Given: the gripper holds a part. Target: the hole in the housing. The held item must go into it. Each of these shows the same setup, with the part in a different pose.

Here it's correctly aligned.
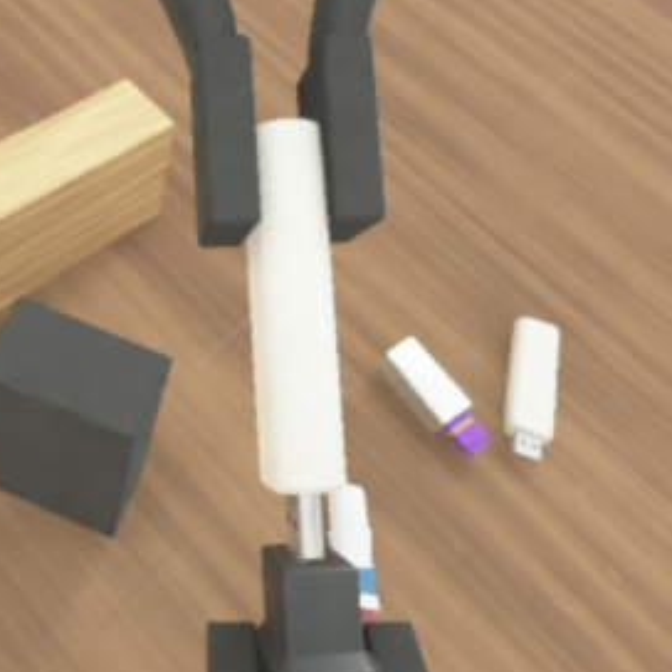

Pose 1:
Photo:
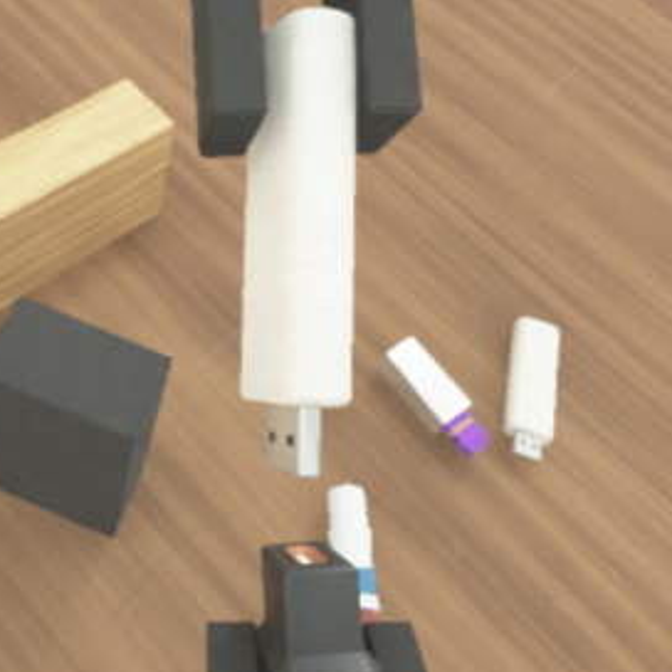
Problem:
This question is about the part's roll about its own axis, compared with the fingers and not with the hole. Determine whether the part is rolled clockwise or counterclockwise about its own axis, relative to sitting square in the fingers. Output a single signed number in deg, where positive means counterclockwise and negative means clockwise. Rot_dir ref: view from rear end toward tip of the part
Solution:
18
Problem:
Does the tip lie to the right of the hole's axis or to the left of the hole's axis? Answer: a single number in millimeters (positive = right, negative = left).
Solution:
-1.0
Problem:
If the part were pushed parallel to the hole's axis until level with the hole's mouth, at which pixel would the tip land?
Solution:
[297, 567]
